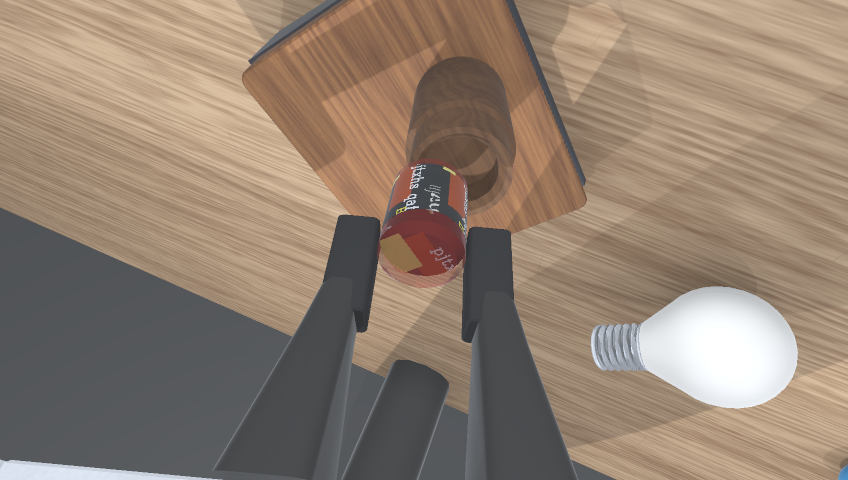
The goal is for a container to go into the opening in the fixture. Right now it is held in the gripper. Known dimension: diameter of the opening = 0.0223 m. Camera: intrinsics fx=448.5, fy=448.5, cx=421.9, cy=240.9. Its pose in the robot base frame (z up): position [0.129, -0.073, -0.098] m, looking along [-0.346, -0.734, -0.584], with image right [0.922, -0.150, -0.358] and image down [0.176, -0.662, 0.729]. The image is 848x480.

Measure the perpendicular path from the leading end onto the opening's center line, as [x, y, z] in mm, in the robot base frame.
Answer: [8.1, 1.1, -2.9]
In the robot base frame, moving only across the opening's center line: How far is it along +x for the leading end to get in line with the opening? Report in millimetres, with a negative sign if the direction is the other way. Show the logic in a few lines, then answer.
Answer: Move right ≈ 8.4 mm, along [0.94, -0.14, -0.30]
Move to the far side ≈ -2.3 mm, along [-0.09, -0.98, 0.17]
x: 8.4 × 0.94 + -2.3 × -0.09 = 8.1 mm
So: 8.1
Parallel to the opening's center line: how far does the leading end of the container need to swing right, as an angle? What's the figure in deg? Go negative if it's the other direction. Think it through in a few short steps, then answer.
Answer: Leading end at (430, 187)
30 mm back along its center line: (420, 256)
If it were straight, that would be at (424, 258)
The difference has a component of 3.7 px left
At about 4.22 px/mm, that's 3.7 / 4.22 = 0.9 mm
Its tail end leans asin(0.9 / 30) = 2° that way, so its leading end points right
So: -2
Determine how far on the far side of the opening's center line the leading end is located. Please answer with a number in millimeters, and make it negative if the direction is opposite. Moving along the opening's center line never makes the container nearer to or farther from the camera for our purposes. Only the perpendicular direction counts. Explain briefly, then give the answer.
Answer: Leading end at (430, 187), opening at (460, 175)
Gap along the axis ≈ 3.6 mm
Pushed straight in, it lands at (431, 180)
Its miss has a component of 6.7 px to the far side
Scale that way ≈ 2.92 px/mm
Offset = 6.7 / 2.92 = 2.3 mm
So: 2.3
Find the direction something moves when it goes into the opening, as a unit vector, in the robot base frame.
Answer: [-0.32, -0.14, -0.94]
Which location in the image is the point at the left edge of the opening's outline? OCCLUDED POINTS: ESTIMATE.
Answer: (422, 173)
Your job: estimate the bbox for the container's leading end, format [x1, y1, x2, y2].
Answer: [401, 161, 460, 211]
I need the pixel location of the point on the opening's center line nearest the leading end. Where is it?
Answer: (460, 181)
